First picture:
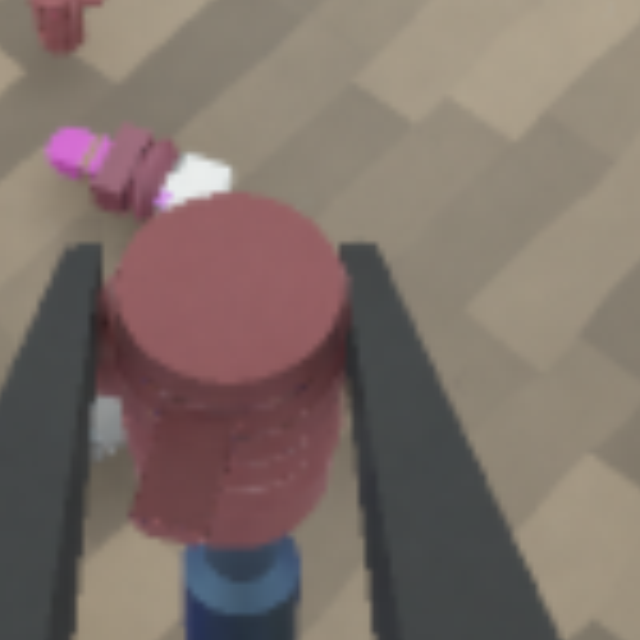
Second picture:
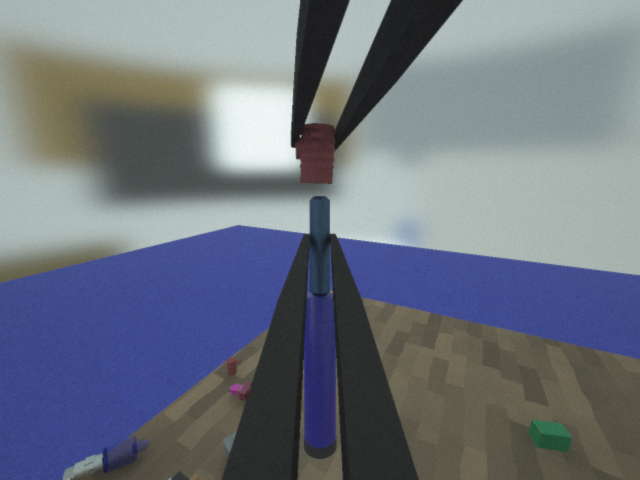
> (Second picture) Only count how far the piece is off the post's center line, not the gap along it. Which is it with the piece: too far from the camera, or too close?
Too far from the camera, 4.1 mm.
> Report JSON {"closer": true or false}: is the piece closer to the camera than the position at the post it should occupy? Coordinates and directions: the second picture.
{"closer": false}
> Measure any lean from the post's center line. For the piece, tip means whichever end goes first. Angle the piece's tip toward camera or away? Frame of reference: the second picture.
toward
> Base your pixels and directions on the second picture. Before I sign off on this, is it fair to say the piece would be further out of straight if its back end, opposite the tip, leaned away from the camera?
No
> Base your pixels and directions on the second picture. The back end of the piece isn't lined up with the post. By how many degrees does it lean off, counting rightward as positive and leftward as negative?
+2°
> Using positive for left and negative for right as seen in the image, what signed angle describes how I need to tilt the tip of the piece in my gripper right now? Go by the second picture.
-2°
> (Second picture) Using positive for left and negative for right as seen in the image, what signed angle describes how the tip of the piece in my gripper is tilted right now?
2°
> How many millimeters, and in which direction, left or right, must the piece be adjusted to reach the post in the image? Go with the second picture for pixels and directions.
1.8 mm, right
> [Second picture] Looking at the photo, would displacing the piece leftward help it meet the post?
No
